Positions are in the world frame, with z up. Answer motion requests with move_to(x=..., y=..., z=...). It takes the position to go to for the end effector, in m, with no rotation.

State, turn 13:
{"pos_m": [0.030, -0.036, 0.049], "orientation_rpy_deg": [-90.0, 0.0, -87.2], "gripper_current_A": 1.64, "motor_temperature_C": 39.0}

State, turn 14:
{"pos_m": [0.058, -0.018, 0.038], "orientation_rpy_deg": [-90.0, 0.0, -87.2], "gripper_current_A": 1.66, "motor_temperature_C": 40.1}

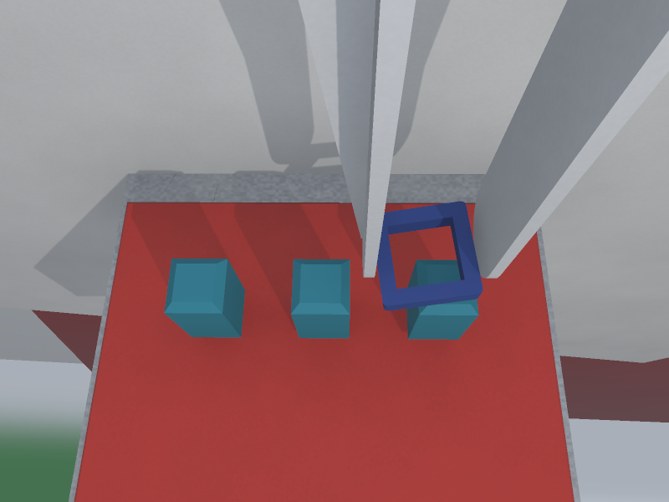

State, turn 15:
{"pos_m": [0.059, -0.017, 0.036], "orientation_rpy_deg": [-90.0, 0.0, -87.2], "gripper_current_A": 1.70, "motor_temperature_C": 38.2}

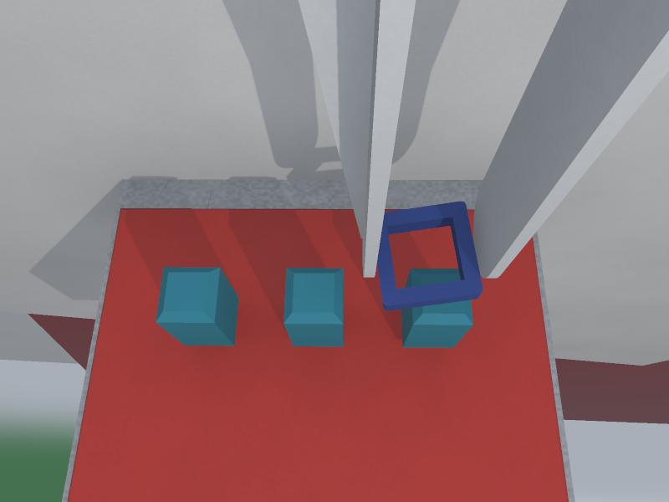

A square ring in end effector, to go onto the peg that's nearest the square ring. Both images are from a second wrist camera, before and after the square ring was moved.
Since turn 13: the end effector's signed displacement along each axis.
[0.029, 0.019, -0.013]
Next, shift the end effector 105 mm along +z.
move_to(x=0.059, y=-0.017, z=0.141)
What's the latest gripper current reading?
1.70 A
